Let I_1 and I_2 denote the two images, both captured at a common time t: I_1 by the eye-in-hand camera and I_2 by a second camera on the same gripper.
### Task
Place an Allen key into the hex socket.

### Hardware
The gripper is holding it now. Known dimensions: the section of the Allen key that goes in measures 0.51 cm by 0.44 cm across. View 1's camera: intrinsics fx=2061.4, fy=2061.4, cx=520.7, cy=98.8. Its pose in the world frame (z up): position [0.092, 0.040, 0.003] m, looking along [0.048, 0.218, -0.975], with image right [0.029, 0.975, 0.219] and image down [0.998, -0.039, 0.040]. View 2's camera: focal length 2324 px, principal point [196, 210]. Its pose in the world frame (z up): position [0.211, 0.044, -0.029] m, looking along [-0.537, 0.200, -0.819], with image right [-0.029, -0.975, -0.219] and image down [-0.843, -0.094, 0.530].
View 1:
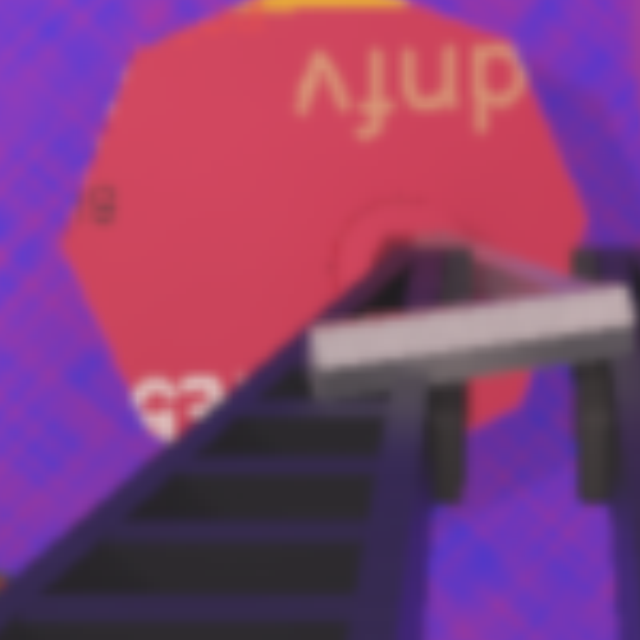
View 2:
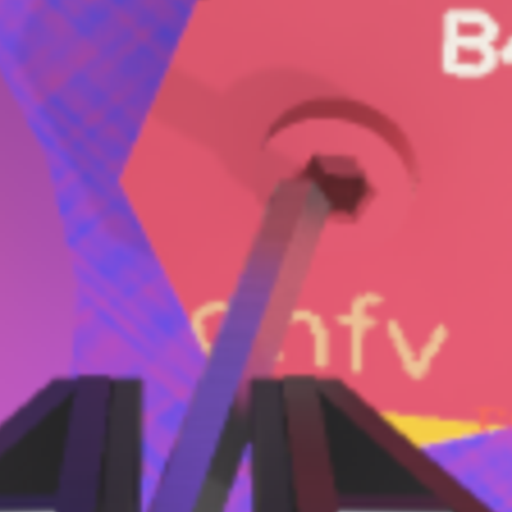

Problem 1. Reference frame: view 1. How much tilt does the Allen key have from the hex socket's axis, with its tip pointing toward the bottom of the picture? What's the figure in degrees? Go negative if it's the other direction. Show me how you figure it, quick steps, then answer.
Tip at [432, 256]
50 mm back along its center line: [579, 321]
If it were straight, that would be at [566, 343]
The difference has a component of 21.3 px toward the top of the picture
At about 15.05 px/mm, that's 21.3 / 15.05 = 1.4 mm
Its rear end leans asin(1.4 / 50) = 2° that way, so its tip points toward the bottom of the picture
=> 2
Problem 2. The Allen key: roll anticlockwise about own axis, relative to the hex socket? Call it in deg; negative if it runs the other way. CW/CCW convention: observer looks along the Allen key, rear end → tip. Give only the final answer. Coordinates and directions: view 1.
4
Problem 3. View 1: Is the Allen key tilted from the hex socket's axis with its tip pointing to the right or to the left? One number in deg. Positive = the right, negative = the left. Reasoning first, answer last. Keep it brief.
Tip at [432, 256]
50 mm back along its center line: [579, 321]
If it were straight, that would be at [566, 343]
The difference has a component of 13.7 px to the right
At about 14.68 px/mm, that's 13.7 / 14.68 = 0.9 mm
Its rear end leans asin(0.9 / 50) = 1° that way, so its tip points to the left
=> -1
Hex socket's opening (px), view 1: [404, 269]
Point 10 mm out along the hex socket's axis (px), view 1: [424, 283]
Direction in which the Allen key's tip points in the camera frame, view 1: [-0.24, -0.01, 0.97]
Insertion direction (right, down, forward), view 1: [-0.22, -0.04, 0.97]
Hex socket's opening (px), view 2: [331, 188]
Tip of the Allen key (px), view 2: [299, 201]
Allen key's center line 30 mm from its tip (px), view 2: [209, 446]
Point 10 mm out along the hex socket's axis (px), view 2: [308, 258]
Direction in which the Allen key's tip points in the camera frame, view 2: [0.24, -0.55, 0.80]
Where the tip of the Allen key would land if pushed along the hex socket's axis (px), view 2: [301, 196]
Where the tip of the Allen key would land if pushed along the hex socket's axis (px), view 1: [430, 255]
